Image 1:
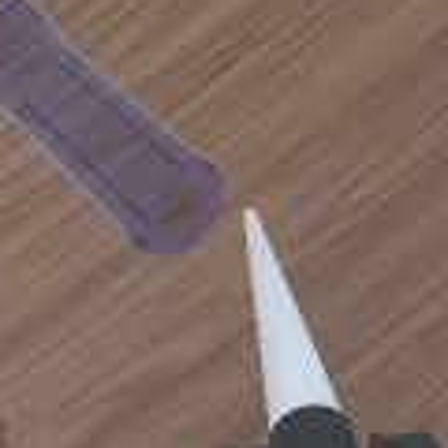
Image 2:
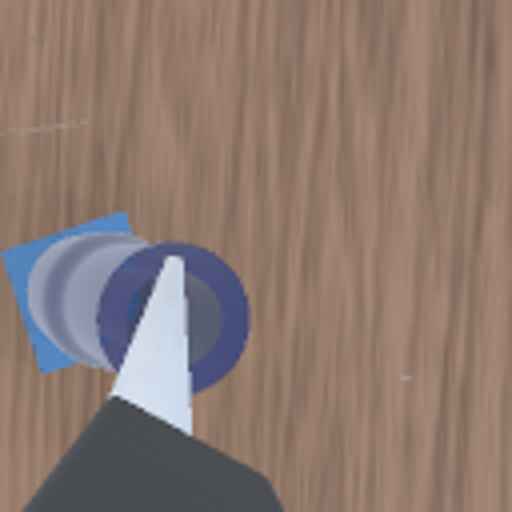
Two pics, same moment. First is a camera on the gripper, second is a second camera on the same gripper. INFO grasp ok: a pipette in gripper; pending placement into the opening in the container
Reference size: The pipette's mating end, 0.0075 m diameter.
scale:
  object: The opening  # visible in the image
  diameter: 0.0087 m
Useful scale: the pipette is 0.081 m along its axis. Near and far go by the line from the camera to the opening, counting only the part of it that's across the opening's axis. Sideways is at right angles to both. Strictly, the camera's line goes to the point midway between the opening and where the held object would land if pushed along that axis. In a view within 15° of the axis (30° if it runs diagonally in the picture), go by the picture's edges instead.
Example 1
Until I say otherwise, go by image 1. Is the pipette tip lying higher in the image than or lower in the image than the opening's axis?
higher
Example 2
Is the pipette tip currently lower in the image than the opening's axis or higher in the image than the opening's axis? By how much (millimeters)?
higher, 5.3 mm
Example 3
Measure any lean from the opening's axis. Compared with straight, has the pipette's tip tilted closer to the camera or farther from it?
Farther from the camera.
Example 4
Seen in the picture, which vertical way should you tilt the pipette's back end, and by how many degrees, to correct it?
Up, 16°
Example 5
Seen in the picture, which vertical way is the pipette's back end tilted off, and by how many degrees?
Down, 16°
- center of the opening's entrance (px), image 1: [177, 207]
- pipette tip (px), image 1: [249, 214]
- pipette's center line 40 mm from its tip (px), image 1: [302, 410]
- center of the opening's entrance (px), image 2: [174, 319]
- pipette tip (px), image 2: [174, 264]
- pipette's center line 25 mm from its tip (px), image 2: [153, 384]
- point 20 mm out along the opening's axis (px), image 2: [208, 329]
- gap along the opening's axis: 12.5 mm
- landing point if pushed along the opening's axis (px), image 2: [155, 263]
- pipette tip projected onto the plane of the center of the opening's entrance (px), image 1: [201, 173]
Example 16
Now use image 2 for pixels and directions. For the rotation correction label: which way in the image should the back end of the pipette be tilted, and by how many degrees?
Right, 10°
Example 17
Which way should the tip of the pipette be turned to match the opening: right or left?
Left
